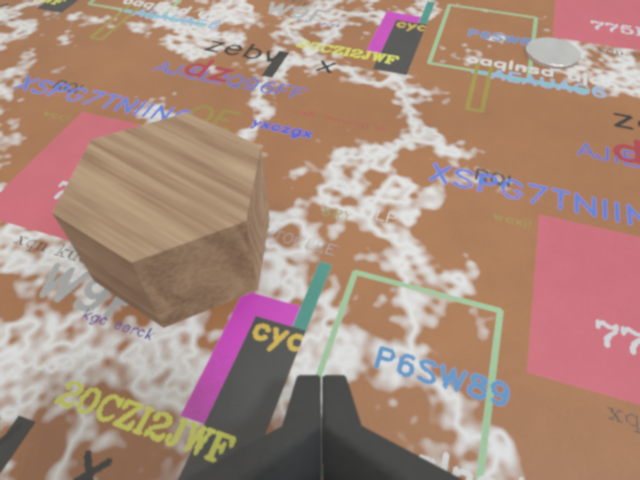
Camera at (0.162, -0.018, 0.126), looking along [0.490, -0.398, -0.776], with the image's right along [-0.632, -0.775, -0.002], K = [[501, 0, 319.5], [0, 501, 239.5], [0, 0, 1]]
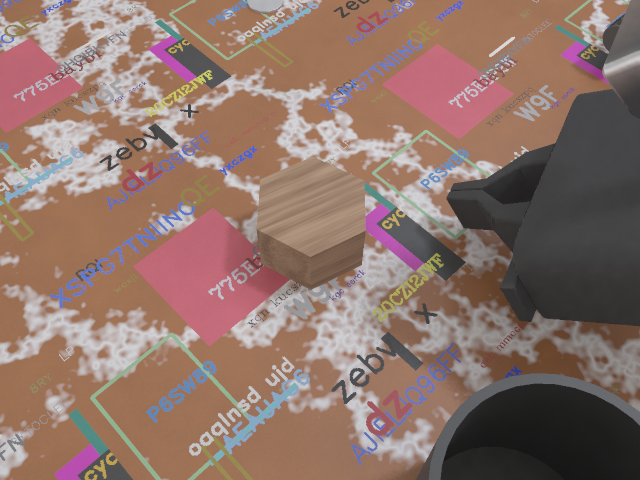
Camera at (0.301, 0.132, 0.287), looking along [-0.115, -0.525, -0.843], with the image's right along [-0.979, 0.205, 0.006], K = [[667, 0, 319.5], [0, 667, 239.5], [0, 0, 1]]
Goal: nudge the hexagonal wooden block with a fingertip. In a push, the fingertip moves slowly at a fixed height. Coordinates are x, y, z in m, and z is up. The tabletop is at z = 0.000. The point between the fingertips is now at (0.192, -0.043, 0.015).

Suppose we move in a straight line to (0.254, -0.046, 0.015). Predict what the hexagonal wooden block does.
It slides along with almost no turn.
